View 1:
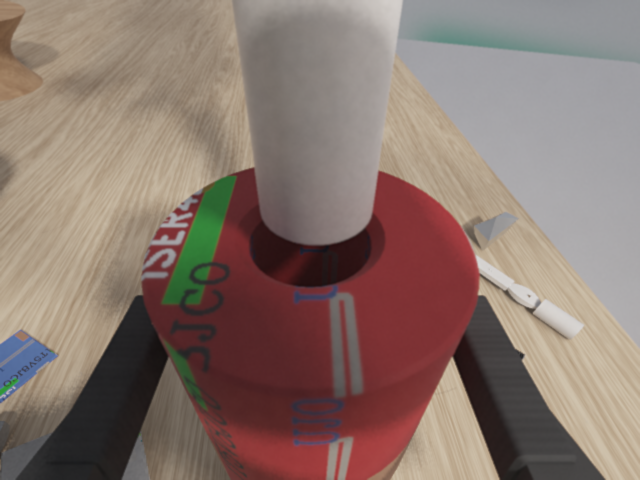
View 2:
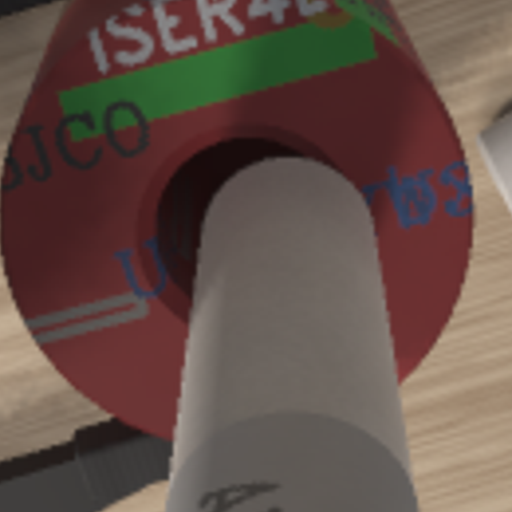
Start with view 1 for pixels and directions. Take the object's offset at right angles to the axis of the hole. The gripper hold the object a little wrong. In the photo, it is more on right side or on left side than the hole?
Right side

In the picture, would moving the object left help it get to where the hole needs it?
Yes

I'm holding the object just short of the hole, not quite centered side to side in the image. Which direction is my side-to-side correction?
Leftward.

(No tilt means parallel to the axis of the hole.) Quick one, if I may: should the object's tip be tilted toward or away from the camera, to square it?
Toward

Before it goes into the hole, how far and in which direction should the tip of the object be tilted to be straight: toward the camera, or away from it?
3° toward the camera

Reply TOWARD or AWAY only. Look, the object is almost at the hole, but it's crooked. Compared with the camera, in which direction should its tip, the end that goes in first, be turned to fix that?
TOWARD

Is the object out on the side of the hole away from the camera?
Yes
